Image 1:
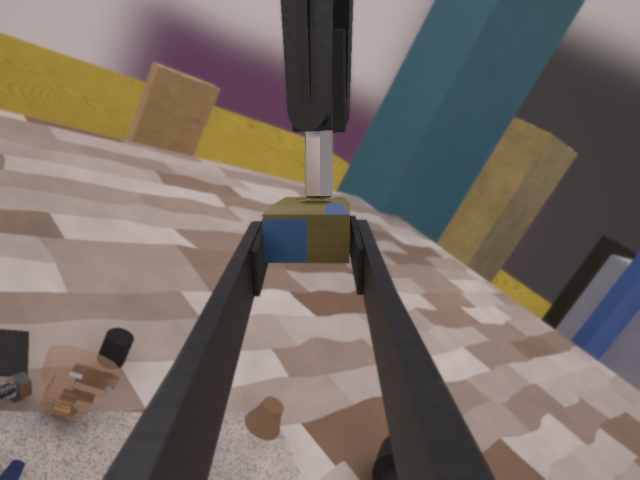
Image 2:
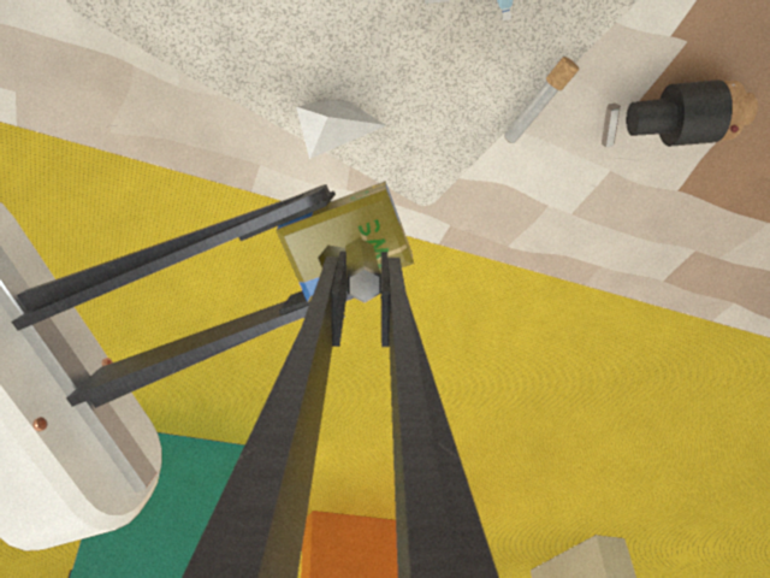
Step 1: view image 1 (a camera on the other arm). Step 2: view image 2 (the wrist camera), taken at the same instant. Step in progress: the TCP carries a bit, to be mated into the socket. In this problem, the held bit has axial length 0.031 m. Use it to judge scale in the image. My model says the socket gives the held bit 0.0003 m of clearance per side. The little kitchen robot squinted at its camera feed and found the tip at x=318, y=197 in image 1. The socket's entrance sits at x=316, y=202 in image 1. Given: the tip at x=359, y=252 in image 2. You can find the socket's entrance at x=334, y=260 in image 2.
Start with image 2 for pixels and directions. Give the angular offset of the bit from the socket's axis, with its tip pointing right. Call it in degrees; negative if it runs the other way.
-4
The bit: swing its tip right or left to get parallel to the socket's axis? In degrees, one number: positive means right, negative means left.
4
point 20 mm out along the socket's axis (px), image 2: x=329, y=282
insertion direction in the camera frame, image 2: [-0.02, -0.35, 0.94]
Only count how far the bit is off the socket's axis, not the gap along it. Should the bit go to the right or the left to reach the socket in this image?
The left
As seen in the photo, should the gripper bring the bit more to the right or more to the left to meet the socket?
It should bring it more to the left.
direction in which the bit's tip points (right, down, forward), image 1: [0.00, 1.00, 0.09]
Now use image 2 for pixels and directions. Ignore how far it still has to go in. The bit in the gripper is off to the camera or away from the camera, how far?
To the camera, 3.7 mm.
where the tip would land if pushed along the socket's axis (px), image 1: x=318, y=200
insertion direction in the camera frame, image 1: [0.00, 0.99, 0.16]
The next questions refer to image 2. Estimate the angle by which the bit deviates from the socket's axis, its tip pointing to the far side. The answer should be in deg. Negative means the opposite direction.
2
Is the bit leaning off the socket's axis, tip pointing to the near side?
no
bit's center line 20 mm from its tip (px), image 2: x=362, y=272
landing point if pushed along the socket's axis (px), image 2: x=359, y=252
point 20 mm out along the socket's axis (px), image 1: x=315, y=134
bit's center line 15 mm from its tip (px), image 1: x=318, y=150
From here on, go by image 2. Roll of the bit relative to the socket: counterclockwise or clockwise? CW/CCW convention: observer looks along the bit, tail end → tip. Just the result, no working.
clockwise
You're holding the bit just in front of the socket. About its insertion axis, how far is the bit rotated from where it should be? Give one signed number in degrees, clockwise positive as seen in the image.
+21°
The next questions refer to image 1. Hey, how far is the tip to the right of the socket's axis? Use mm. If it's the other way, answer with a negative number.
0.8
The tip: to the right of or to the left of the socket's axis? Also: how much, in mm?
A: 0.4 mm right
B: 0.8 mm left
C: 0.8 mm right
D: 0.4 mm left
C
